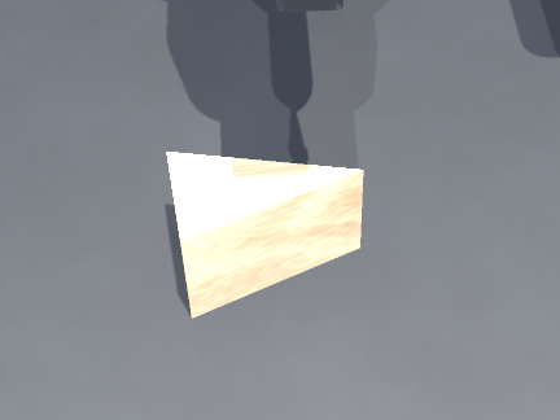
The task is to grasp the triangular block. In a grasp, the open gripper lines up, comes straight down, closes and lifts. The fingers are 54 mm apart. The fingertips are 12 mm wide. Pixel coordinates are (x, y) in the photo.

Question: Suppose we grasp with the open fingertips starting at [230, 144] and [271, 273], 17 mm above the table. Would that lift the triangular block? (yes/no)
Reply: yes
